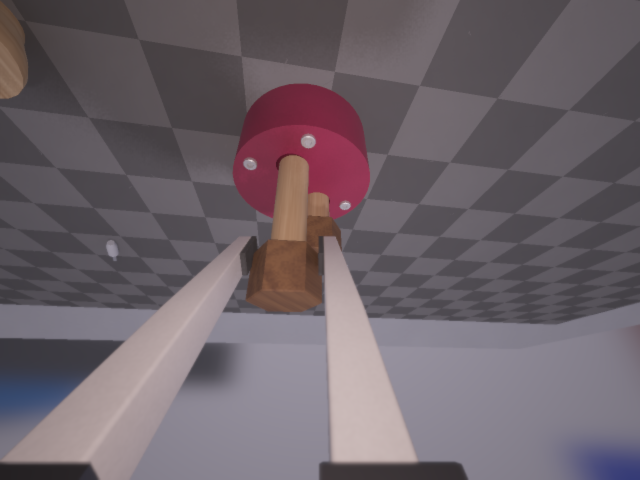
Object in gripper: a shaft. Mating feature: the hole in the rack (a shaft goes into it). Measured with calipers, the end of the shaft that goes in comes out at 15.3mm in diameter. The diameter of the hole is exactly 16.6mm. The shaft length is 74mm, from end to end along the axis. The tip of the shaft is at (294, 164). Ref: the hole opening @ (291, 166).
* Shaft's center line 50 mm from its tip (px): (288, 246)
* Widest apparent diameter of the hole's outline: 32 px
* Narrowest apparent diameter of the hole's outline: 24 px
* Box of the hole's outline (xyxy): [276, 153, 307, 177]
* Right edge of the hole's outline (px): (307, 167)
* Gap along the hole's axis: 0.2 mm
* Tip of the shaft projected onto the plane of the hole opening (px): (294, 164)
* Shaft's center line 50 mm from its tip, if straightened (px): (288, 246)
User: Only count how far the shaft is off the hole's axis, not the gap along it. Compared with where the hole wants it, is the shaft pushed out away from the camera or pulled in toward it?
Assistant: Pulled in
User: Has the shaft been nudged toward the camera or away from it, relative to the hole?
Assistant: Toward it
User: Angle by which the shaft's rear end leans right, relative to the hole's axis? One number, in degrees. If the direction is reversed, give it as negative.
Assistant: 0
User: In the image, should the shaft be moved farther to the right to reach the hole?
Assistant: No
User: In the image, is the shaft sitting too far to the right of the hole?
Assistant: Yes
